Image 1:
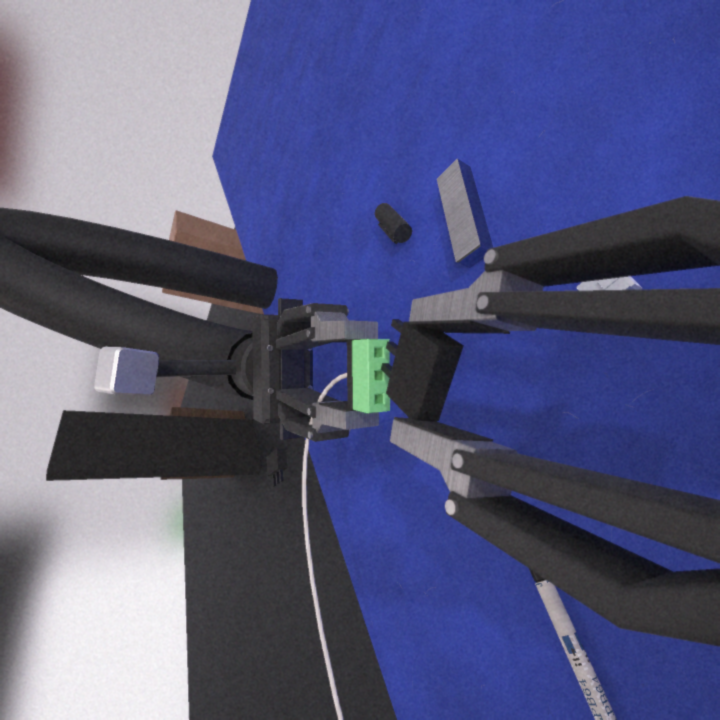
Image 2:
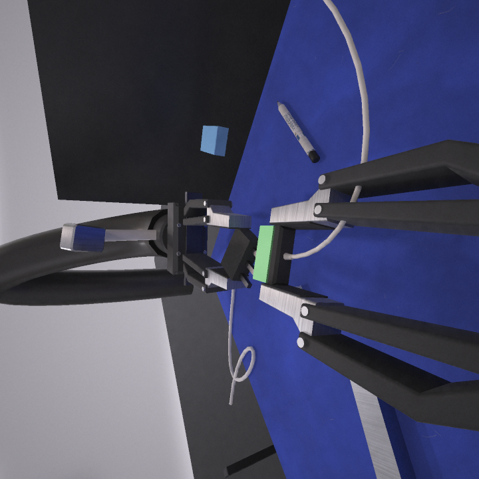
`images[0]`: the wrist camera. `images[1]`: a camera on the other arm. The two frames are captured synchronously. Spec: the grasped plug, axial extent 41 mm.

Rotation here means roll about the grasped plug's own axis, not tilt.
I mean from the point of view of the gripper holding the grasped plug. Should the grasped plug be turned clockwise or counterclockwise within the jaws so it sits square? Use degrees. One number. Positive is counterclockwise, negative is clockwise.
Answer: -12
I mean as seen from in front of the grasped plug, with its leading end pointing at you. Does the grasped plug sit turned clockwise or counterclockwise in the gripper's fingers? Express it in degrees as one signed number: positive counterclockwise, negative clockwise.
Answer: -12
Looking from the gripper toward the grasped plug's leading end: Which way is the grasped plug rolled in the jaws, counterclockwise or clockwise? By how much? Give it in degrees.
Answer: Counterclockwise, 12°
